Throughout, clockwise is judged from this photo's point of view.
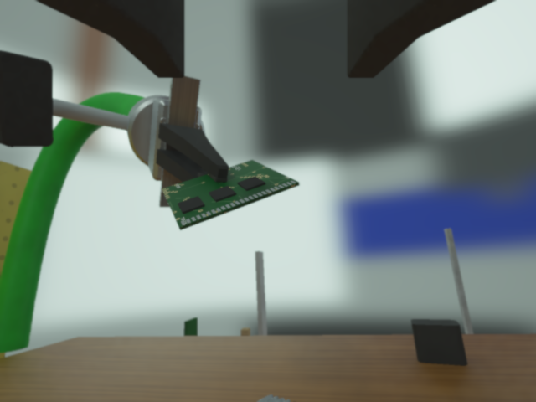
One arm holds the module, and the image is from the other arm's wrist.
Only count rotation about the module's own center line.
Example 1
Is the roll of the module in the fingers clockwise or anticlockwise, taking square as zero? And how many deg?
anticlockwise, 23°
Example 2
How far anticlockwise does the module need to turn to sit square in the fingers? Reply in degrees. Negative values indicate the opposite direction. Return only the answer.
-23
